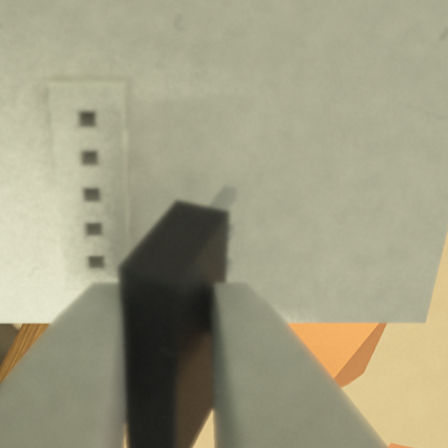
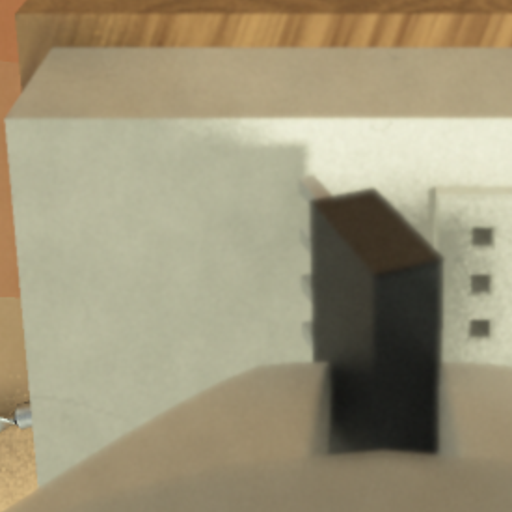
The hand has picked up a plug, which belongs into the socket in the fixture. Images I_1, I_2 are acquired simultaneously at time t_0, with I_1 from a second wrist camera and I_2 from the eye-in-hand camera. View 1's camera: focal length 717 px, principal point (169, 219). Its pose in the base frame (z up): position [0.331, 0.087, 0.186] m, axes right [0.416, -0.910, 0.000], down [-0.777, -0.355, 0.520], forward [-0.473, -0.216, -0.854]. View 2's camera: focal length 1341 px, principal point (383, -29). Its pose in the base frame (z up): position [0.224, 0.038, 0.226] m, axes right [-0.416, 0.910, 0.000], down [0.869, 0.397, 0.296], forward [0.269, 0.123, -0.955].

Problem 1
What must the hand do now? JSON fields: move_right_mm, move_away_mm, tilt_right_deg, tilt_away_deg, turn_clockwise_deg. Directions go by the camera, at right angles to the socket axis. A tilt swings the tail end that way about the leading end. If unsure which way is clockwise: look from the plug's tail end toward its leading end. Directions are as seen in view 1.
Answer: {"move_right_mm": -17.0, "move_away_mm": -7.1, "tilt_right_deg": 24, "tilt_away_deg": -1, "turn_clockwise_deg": 0}
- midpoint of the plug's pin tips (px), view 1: (226, 262)
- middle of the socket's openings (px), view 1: (91, 196)
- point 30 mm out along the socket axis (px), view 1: (60, 363)
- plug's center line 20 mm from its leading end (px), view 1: (160, 364)
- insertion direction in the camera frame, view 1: [0.00, -0.52, 0.85]
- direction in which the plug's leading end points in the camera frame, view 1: [0.40, -0.48, 0.78]
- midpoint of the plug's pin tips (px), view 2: (308, 280)
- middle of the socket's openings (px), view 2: (480, 329)
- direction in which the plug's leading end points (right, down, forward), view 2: [-0.40, -0.27, 0.88]
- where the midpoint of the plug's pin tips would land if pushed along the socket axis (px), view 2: (310, 262)
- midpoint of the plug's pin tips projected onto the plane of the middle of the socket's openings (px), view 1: (224, 247)
